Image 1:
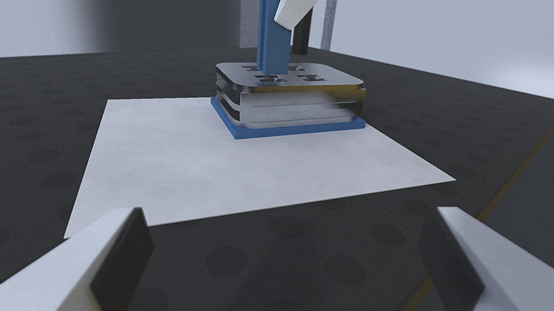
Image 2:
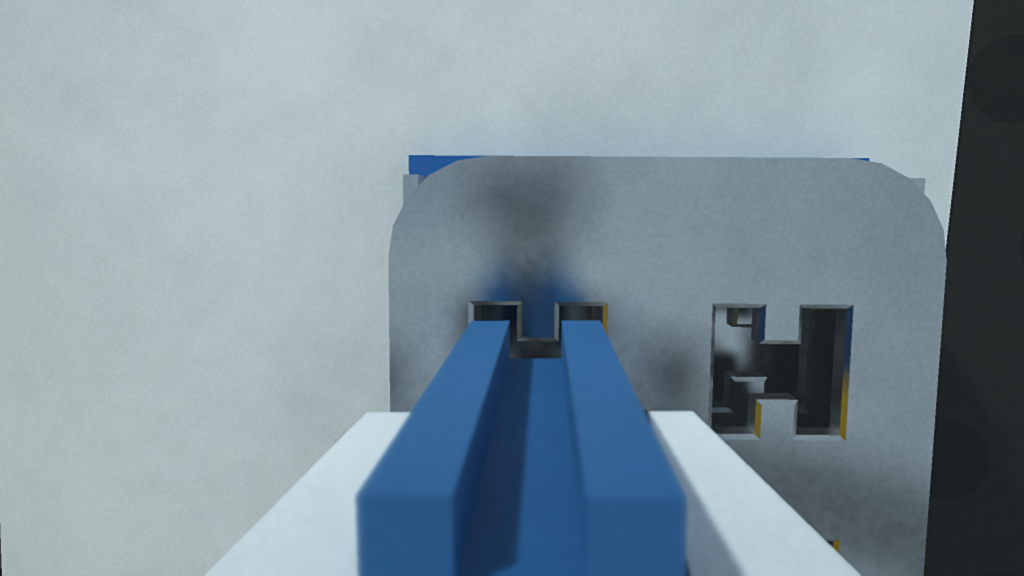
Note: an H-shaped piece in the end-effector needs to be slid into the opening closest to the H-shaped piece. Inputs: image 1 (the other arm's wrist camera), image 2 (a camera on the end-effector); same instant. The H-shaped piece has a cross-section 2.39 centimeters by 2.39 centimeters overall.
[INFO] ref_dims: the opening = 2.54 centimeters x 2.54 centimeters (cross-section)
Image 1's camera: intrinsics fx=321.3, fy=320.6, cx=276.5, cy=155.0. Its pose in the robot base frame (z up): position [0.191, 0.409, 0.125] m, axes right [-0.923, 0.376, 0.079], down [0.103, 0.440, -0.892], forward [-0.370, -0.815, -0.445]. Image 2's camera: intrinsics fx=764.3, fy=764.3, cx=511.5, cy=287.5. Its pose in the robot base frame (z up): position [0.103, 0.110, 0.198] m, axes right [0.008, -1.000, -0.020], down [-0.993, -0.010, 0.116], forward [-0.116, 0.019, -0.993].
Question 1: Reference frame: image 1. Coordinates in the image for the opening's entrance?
[270, 78]
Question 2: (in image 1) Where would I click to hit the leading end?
[271, 71]
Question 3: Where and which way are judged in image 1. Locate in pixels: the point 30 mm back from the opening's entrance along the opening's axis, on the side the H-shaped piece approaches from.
[272, 47]
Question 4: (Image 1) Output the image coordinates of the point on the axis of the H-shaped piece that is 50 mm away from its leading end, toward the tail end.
[275, 17]
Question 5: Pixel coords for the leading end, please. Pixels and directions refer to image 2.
[535, 383]
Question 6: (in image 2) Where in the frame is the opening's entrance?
[537, 369]
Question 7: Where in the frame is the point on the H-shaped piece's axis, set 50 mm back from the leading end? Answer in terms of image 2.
[530, 475]
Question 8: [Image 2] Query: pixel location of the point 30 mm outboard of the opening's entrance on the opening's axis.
[539, 412]
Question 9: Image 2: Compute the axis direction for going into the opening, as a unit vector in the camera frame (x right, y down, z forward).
[0.02, -0.12, 0.99]
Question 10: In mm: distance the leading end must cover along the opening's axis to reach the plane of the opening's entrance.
7.0 mm
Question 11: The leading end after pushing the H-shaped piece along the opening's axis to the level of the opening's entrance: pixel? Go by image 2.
[535, 375]
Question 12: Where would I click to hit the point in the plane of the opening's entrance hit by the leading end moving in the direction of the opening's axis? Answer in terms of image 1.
[271, 78]
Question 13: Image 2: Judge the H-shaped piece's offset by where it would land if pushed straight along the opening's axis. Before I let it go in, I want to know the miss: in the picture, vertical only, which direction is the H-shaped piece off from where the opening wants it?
Down
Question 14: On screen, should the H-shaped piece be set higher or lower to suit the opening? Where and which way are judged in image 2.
higher
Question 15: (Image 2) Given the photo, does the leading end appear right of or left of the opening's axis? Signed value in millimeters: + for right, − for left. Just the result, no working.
-0.4
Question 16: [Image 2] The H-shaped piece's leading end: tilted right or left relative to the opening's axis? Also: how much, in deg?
right, 1 deg
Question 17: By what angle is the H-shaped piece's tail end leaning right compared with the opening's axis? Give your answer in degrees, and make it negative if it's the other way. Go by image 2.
-1
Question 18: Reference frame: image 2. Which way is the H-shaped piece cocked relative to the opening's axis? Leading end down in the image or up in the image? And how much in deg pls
down, 1 deg
